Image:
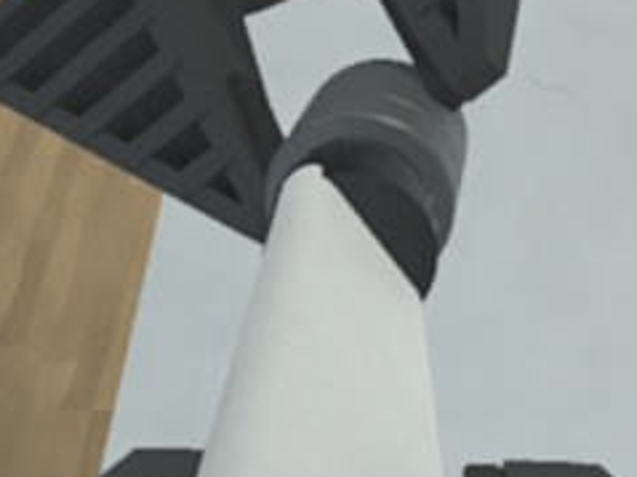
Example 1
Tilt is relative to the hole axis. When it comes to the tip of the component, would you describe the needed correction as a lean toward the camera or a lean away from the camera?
Toward
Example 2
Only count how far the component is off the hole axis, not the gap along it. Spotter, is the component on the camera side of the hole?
Yes
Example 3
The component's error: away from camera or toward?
Toward the camera.
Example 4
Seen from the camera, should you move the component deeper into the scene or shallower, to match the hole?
Deeper
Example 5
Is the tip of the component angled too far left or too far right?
Too far left
